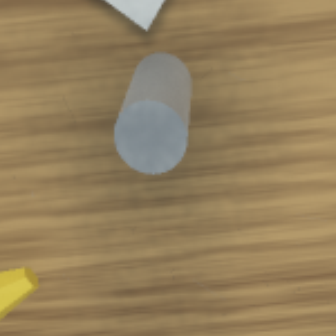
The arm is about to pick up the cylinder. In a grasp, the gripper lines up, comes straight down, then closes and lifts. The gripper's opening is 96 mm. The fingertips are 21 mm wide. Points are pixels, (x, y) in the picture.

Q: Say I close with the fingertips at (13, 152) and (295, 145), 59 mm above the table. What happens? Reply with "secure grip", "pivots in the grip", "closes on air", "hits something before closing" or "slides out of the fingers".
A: secure grip
